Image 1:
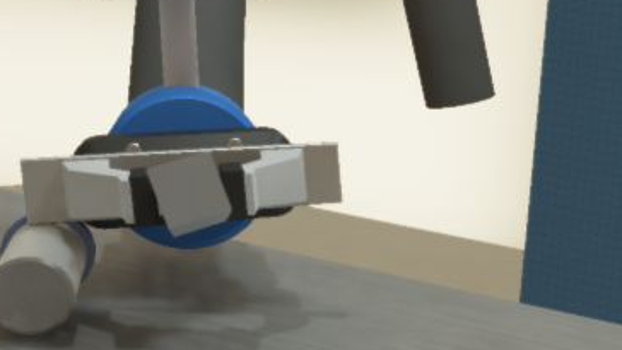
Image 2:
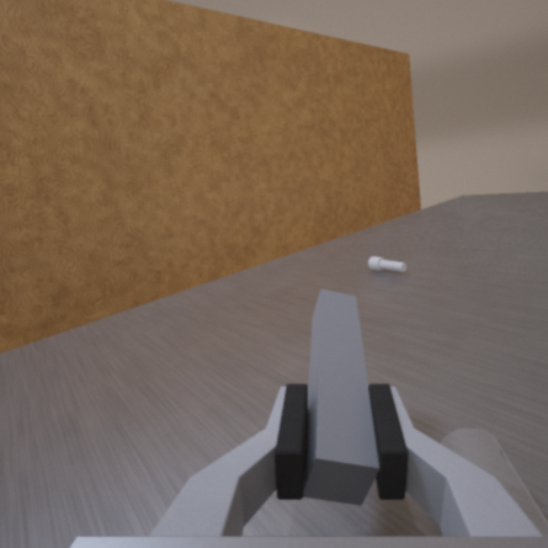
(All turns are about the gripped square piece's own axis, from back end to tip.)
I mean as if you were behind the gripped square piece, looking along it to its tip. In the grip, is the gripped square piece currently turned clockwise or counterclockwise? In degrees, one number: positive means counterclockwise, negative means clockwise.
-14

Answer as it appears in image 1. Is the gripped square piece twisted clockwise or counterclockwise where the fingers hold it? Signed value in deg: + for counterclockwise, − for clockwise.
14

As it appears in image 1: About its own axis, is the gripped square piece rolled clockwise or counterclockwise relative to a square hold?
Counterclockwise

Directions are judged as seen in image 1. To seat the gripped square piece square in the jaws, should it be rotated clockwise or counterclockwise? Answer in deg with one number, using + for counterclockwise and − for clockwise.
-14

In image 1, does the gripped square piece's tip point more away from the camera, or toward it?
Toward
